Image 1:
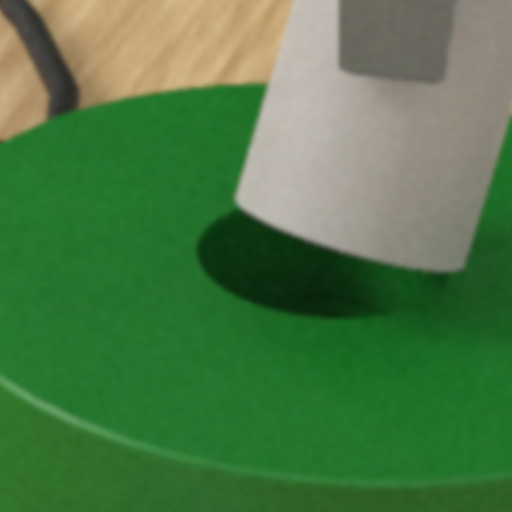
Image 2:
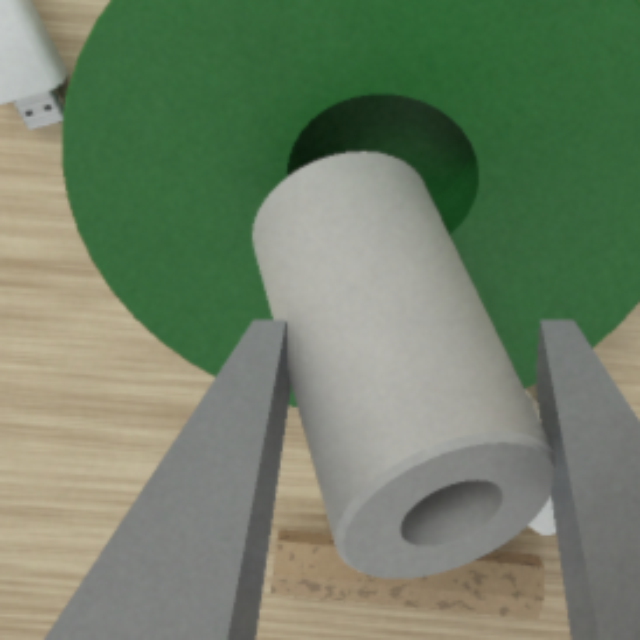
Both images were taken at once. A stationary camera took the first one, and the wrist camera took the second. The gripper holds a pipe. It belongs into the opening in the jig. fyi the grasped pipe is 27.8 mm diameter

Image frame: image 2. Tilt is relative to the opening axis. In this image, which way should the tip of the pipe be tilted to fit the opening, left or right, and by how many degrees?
Right, 19 degrees
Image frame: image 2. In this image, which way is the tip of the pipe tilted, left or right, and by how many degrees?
Left, 19 degrees
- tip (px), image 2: (342, 221)
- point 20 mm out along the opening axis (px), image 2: (379, 254)
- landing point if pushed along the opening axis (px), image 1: (345, 283)
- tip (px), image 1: (349, 231)
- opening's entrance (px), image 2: (383, 178)
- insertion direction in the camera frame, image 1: [-0.05, 0.89, 0.46]
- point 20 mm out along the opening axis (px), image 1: (335, 106)
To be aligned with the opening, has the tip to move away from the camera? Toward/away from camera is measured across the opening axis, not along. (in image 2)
no
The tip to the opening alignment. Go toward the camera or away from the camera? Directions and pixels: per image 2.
toward
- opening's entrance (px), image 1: (323, 256)
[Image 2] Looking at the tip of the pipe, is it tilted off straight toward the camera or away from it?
Toward
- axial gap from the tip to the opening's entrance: 7.0 mm
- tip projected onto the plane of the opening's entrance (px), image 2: (345, 196)
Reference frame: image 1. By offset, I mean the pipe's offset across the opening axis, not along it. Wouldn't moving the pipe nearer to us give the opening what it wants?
No
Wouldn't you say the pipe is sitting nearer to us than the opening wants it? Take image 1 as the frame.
Yes
